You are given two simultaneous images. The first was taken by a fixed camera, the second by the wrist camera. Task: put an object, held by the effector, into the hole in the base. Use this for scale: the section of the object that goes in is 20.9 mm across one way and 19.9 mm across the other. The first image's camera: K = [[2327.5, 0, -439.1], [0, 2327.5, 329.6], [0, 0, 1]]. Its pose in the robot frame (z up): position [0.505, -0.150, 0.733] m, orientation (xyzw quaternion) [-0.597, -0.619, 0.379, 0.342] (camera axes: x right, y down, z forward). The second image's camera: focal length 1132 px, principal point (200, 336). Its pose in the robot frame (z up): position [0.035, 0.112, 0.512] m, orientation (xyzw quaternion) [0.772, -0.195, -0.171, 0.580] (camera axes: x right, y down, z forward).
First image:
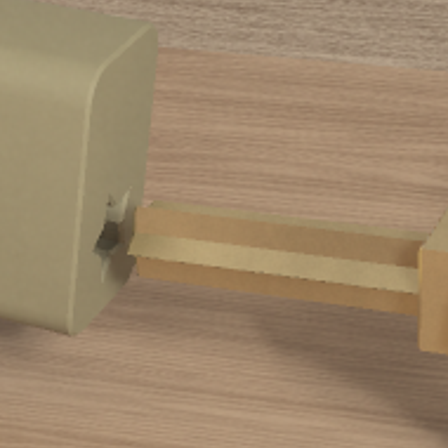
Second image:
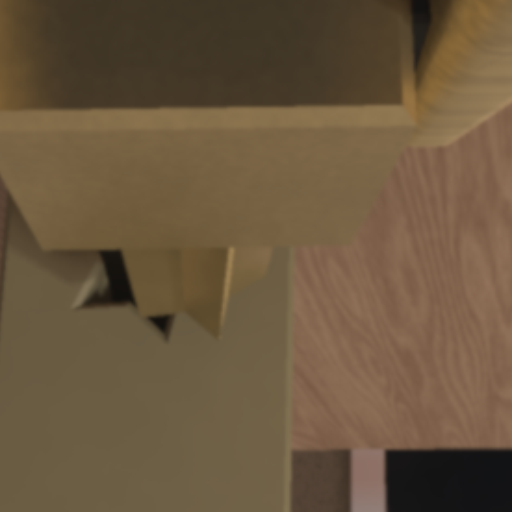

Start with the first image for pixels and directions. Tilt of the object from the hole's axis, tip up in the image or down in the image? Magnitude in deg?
Down, 5°
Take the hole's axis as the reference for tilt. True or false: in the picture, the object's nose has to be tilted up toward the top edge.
True
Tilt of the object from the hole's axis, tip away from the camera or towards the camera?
Away
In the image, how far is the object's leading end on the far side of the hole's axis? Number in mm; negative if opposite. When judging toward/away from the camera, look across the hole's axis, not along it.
-11
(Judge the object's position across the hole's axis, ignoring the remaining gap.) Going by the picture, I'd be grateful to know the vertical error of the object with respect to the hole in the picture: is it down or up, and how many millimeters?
Up, 1 mm
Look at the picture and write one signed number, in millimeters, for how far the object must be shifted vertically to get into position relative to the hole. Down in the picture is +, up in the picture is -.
+1 mm
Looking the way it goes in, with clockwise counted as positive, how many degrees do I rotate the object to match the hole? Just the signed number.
+3
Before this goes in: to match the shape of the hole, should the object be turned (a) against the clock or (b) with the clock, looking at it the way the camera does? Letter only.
b
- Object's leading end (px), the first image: (138, 235)
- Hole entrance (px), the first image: (111, 233)
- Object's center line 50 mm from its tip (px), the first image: (328, 260)
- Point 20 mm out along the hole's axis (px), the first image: (183, 249)
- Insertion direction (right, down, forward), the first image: [-0.84, -0.24, 0.49]
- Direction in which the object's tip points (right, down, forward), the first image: [-0.83, -0.15, 0.54]
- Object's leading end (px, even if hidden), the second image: (196, 278)
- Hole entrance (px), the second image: (144, 263)
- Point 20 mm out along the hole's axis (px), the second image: (137, 220)
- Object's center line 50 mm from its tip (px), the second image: (195, 186)
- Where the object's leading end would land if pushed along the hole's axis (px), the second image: (196, 298)
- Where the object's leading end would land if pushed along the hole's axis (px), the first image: (100, 226)
